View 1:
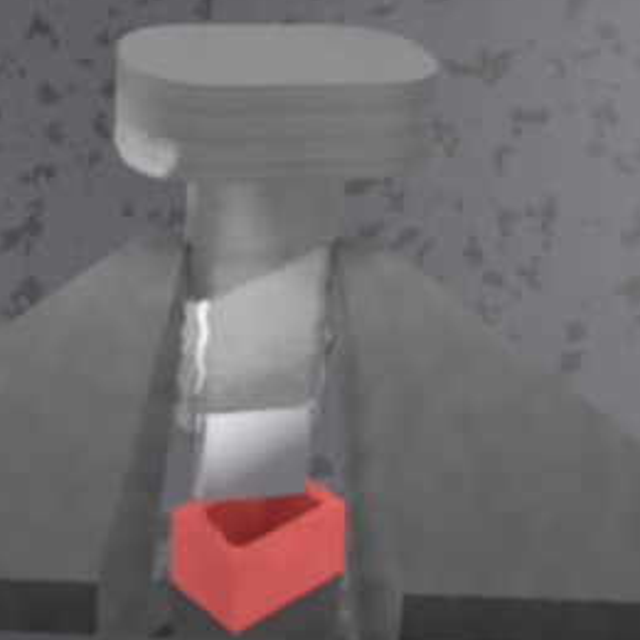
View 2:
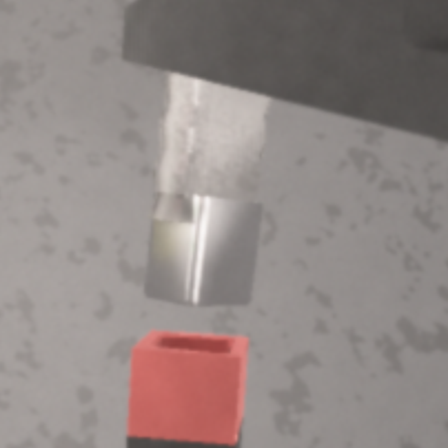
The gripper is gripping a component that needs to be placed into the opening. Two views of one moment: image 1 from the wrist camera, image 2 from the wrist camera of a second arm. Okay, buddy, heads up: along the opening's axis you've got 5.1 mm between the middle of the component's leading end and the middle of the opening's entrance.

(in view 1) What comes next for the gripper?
Tilt the component's back end 3 degrees left, pivoting on its tip. Roll it 27 degrees counterclockwise, as seen from its back end. Move the component 1.8 mm right and 1.6 mm to the far side. Then push it straight in.
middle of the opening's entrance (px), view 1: (259, 507)
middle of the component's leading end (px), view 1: (244, 477)
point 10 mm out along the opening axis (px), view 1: (261, 435)
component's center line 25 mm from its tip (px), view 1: (259, 289)
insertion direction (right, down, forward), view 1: [-0.03, 0.95, 0.32]
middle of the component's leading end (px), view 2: (194, 300)
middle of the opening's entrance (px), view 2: (193, 342)
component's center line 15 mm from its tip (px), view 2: (210, 168)
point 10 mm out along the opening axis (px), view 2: (199, 257)
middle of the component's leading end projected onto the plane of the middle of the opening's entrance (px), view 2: (191, 345)
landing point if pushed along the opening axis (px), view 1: (243, 514)
